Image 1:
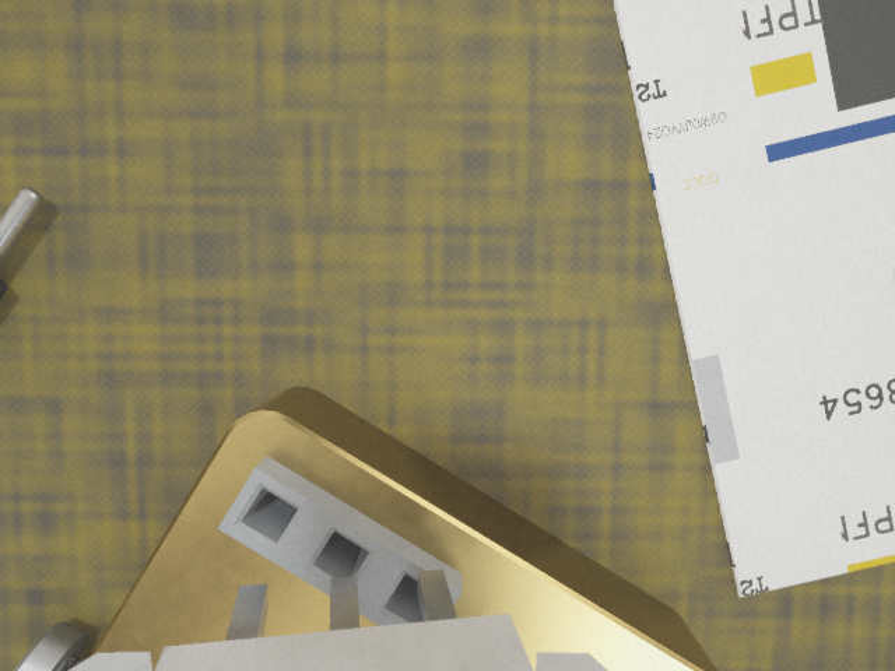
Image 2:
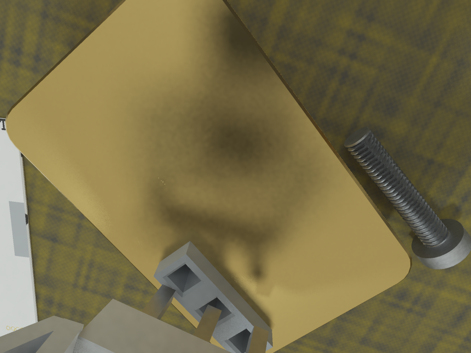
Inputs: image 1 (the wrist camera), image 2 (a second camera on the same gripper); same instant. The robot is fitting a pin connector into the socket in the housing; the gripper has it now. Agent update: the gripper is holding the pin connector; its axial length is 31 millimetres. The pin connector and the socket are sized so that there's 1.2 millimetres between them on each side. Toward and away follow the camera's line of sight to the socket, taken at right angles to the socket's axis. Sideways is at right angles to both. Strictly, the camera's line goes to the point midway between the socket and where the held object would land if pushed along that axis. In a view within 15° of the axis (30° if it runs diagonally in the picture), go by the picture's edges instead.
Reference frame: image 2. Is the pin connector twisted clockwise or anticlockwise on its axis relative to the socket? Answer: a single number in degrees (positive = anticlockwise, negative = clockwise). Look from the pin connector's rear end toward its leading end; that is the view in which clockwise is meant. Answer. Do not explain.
32
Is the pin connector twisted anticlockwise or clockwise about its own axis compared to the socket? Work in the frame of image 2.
anticlockwise
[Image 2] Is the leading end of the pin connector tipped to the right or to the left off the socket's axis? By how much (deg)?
right, 8 degrees
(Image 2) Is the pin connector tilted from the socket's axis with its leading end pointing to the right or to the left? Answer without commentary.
right
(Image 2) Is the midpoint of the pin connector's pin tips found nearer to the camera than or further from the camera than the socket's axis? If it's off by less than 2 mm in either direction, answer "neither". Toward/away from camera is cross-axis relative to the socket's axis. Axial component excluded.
nearer
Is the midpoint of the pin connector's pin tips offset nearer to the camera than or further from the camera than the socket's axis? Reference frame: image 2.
nearer
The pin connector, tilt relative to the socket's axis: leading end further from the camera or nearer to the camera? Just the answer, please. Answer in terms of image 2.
further
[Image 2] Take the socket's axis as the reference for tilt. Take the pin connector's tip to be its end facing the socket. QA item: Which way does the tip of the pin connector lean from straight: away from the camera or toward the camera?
The tip leans 8° away from the camera.
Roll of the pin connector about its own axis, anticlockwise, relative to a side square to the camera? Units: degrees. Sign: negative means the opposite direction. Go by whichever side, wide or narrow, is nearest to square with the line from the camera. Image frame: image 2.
1
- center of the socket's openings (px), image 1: [340, 560]
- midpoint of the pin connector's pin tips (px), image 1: [344, 589]
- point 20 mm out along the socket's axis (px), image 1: [309, 635]
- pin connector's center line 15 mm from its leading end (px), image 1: [345, 661]
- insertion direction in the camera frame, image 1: [0.00, -0.08, 1.00]
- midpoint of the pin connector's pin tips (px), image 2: [212, 313]
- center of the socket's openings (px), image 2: [214, 312]
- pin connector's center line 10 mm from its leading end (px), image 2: [201, 339]
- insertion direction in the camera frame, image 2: [0.05, -0.34, 0.94]
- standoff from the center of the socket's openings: 3.6 mm
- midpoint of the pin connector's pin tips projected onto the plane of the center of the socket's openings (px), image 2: [213, 303]
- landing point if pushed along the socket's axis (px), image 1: [348, 577]
